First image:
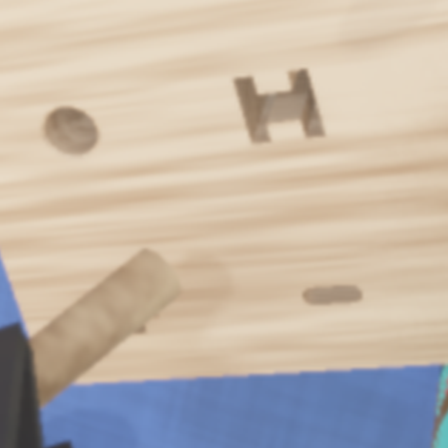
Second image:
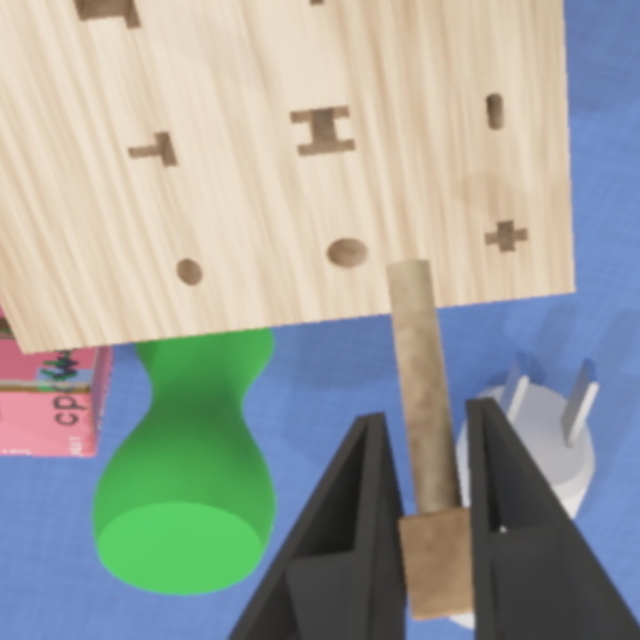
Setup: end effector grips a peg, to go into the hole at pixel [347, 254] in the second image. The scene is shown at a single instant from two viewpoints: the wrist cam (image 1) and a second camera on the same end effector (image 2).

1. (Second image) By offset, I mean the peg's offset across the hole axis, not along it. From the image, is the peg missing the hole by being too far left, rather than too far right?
No
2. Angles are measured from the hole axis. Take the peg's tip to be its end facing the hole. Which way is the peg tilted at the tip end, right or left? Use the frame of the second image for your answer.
Left
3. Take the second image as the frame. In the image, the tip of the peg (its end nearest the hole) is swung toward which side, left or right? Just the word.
left
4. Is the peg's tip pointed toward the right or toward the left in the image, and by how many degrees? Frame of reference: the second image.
Toward the left, 5°
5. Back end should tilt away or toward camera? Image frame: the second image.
toward
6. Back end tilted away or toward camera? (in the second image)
away
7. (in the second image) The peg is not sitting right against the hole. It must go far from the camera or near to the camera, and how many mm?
Far from the camera, by 10.6 mm.
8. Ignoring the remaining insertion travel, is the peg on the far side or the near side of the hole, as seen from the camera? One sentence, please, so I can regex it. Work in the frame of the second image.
It is on the near side.
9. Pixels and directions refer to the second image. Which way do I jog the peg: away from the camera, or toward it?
away
